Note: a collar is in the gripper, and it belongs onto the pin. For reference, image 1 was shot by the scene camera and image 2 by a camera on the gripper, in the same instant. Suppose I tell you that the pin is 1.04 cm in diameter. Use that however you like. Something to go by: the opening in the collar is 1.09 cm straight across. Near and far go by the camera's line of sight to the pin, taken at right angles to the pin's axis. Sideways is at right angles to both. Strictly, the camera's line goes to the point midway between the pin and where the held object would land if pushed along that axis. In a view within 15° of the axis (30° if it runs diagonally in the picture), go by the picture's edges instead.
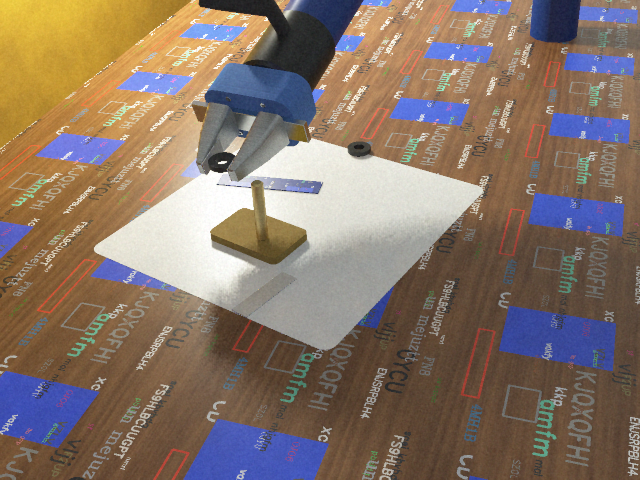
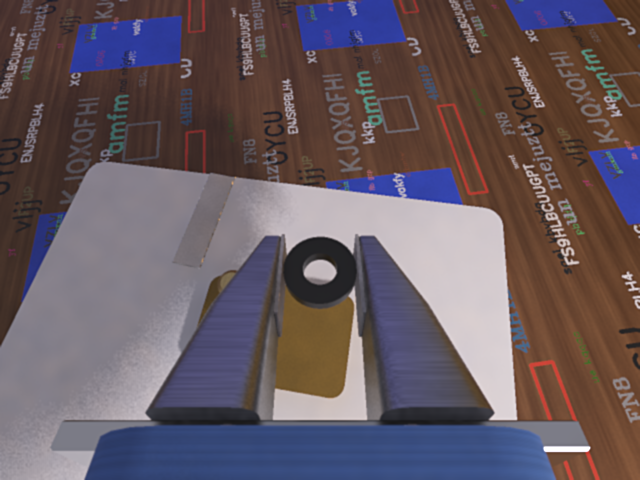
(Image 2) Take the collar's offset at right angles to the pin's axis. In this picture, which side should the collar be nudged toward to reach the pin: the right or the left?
It should be nudged toward the left.

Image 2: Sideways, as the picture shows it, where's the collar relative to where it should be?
Too far right
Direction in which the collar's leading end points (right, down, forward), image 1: [0.06, 0.77, 0.63]
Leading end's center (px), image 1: (223,164)
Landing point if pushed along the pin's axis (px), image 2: (320,283)
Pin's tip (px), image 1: (256,182)
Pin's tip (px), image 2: (230,282)
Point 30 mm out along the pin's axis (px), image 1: (253,150)

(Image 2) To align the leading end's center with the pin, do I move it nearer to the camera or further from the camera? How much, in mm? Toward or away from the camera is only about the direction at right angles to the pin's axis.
Further, 12.2 mm
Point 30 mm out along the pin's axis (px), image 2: (206,249)
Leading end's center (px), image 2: (320,274)
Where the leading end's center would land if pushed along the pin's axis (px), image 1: (224,174)

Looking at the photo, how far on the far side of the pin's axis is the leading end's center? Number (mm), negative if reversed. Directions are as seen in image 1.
18.2

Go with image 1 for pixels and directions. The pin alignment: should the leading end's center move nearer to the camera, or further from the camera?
Nearer

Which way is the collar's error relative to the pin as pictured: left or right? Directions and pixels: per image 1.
Left
